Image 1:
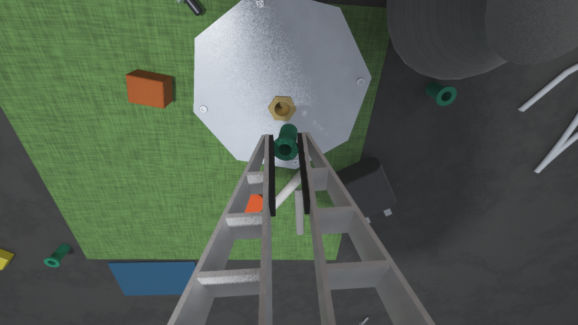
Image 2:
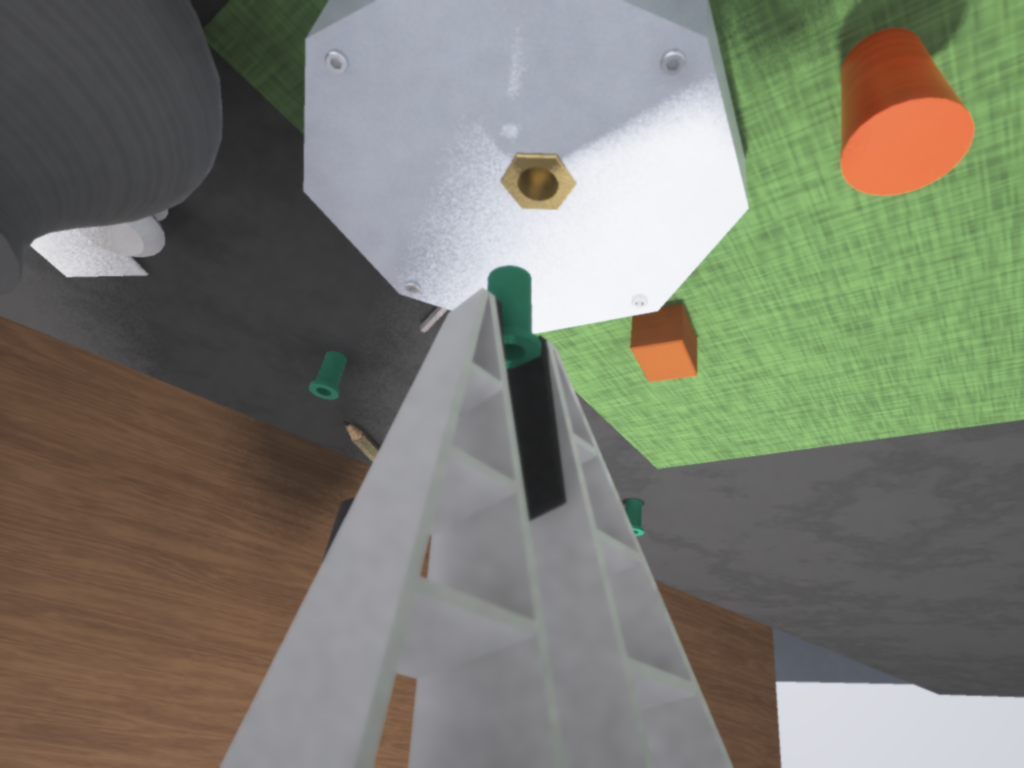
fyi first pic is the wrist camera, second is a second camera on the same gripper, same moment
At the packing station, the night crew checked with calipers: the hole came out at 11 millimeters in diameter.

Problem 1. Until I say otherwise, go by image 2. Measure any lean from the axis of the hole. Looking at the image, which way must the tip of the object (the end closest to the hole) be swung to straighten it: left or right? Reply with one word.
right

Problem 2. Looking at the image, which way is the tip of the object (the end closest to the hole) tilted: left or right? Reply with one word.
left

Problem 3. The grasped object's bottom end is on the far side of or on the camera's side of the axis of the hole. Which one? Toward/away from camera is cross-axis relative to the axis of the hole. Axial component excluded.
camera's side

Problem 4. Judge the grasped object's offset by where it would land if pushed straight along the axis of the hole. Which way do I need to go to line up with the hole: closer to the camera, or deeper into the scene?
Deeper into the scene.
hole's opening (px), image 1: x=282, y=109
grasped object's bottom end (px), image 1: x=288, y=131
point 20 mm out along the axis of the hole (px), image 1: x=282, y=120
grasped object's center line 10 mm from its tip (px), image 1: x=287, y=140
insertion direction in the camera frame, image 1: [-0.04, -0.53, 0.85]
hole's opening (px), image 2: x=537, y=184
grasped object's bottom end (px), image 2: x=509, y=279
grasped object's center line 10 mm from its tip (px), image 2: x=509, y=315
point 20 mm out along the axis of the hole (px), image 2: x=527, y=238
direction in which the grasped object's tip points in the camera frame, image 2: [0.01, -0.88, 0.47]
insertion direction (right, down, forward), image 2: [0.15, -0.84, 0.52]
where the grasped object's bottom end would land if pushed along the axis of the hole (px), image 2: x=531, y=175
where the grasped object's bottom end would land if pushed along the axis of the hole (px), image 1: x=286, y=109

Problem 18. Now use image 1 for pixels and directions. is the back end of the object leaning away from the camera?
yes

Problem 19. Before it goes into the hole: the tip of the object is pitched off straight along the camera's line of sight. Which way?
Toward the lens
